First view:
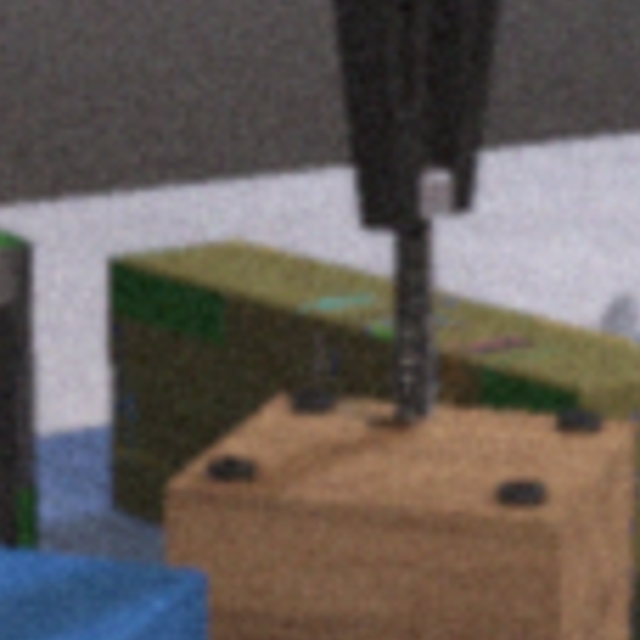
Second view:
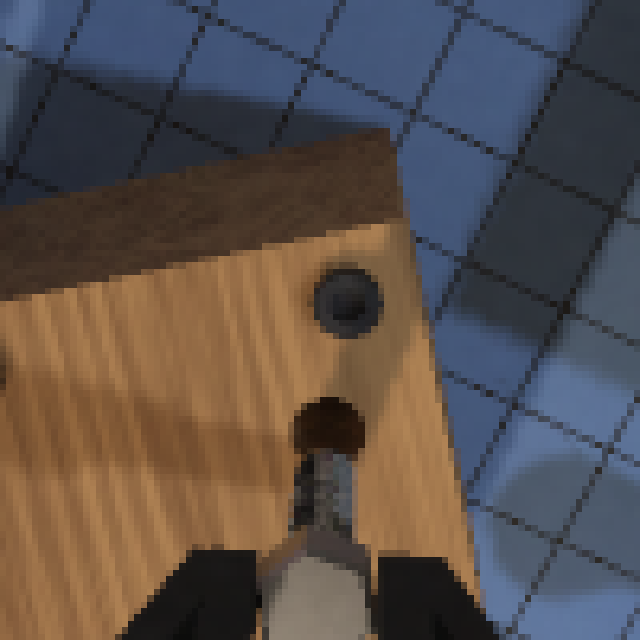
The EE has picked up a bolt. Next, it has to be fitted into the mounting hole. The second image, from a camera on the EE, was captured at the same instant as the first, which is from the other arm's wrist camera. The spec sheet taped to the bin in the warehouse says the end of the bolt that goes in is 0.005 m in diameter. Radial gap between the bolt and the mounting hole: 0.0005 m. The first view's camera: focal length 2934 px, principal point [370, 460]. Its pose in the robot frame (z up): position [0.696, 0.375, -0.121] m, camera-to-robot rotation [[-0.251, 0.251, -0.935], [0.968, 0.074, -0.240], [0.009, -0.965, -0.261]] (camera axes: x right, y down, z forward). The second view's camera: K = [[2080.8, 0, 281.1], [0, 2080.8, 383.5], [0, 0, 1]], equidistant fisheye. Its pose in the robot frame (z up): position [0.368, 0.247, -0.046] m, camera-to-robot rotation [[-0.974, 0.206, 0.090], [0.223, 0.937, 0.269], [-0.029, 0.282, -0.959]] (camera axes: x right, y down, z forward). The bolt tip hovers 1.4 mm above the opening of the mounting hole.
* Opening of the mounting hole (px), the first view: [389, 423]
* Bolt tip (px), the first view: [414, 416]
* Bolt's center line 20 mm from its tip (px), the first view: [413, 243]
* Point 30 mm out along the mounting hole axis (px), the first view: [392, 164]
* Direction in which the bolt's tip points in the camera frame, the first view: [0.01, 0.96, 0.27]
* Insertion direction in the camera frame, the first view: [-0.01, 0.97, 0.26]
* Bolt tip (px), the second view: [325, 477]
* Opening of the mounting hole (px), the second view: [328, 433]
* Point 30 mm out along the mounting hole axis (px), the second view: [324, 571]
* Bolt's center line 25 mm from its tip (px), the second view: [316, 592]
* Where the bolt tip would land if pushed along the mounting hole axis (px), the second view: [325, 472]
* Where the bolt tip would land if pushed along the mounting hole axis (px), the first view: [414, 427]
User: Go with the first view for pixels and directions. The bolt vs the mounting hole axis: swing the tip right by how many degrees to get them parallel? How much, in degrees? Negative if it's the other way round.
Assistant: -1
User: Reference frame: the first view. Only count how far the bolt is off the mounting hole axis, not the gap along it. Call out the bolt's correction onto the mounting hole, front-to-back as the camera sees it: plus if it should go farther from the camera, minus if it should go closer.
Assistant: +1.7 mm
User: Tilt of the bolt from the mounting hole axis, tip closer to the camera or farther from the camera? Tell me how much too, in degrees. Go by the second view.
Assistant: Farther, 1°
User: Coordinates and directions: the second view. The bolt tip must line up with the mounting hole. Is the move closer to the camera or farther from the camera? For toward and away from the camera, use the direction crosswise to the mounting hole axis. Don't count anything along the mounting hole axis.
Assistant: Closer
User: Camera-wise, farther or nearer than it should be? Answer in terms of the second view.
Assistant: Farther
